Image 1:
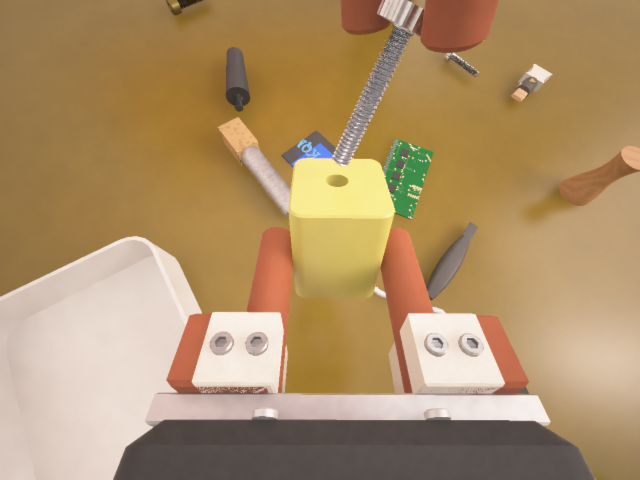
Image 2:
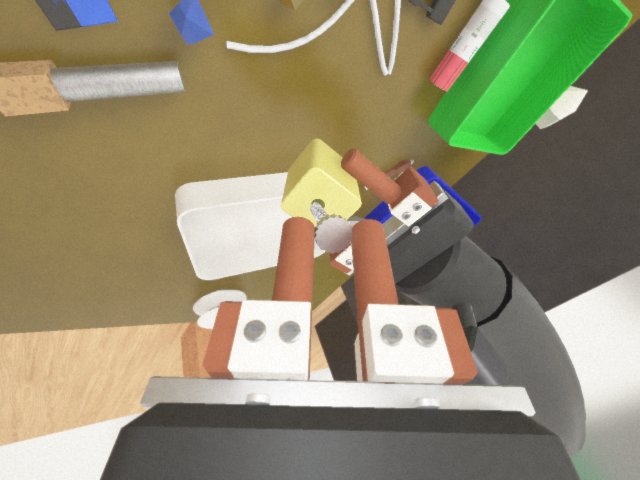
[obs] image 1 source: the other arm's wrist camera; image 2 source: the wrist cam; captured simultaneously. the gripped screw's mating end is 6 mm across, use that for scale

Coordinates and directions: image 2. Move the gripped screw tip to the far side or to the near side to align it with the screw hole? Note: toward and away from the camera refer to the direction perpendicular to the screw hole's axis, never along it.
Far side
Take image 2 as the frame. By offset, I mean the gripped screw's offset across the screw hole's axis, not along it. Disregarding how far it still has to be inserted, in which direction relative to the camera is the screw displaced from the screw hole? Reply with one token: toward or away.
toward
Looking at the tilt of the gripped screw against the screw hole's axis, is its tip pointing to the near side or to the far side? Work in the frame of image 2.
Far side
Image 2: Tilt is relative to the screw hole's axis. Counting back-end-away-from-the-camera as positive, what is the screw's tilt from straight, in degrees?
-18 degrees
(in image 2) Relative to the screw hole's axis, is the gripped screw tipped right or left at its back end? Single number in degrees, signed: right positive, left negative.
11
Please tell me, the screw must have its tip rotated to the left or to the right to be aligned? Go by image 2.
To the right.
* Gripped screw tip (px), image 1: x=339, y=161
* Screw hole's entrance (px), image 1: x=337, y=180
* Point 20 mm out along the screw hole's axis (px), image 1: x=341, y=117
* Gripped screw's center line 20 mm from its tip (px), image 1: x=370, y=98
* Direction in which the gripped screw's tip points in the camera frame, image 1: [-0.37, 0.69, 0.62]
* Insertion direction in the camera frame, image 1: [-0.01, 0.72, 0.70]
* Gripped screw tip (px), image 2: x=315, y=208
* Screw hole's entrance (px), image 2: x=317, y=205
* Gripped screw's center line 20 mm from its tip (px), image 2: x=323, y=219
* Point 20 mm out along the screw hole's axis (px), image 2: x=317, y=228
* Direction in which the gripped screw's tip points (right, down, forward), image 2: [-0.19, -0.36, 0.92]
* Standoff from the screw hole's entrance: 5.6 mm
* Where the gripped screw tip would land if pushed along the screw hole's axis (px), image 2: x=315, y=202
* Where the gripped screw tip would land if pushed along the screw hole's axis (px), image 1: x=338, y=177
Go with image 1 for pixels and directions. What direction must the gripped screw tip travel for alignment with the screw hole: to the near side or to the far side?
Near side
